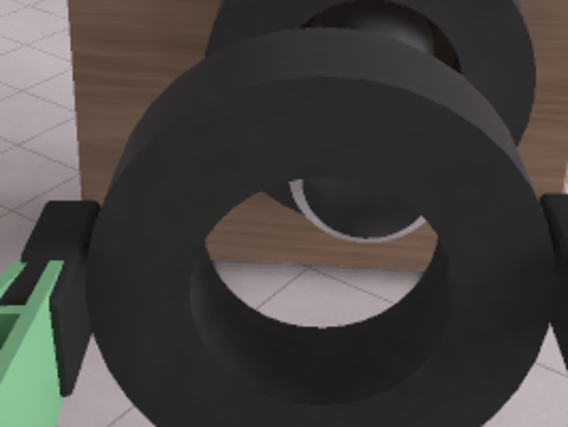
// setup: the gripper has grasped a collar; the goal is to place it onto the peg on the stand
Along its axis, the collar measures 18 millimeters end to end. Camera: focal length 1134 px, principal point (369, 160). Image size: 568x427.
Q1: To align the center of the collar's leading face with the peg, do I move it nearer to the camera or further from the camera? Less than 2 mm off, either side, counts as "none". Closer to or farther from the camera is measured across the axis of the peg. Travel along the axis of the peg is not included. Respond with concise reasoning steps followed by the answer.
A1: Leading end at (321, 227), peg at (367, 183)
Gap along the axis ≈ 12.4 mm
Pushed straight on, it lands at (325, 180)
Its miss has a component of 1.0 px nearer to the camera
Scale that way ≈ 6.12 px/mm
Offset = 1.0 / 6.12 = 0.2 mm
So: none
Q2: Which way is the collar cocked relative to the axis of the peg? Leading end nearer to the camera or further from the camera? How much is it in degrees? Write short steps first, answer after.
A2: If it were straight, the collar would be seen about 33° from end-on
It's seen about 28° from end-on
Its back end leans 33 - 28 = 5° nearer to the camera, so its leading end points further from the camera
So: 5 deg further
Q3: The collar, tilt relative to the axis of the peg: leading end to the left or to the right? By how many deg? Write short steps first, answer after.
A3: Leading end at (321, 227)
10 mm back along its center line: (322, 264)
If it were straight, that would be at (318, 270)
The difference has a component of 3.9 px to the right
At about 8.07 px/mm, that's 3.9 / 8.07 = 0.5 mm
Its back end leans asin(0.5 / 10) = 3° that way, so its leading end points to the left
So: 3 deg left
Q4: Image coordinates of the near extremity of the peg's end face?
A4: (371, 124)
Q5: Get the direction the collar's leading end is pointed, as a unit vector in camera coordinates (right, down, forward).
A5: [-0.04, -0.41, 0.91]
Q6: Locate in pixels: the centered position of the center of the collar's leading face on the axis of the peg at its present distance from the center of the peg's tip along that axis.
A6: (367, 230)
